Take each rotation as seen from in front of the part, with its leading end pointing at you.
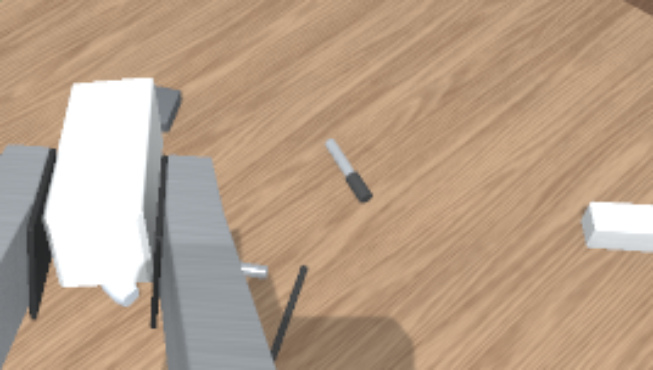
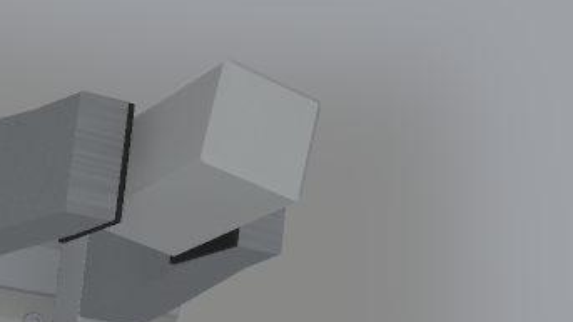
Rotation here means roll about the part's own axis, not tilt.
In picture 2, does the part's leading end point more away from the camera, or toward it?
toward
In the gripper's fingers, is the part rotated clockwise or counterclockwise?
clockwise
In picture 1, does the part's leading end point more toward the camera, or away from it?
away
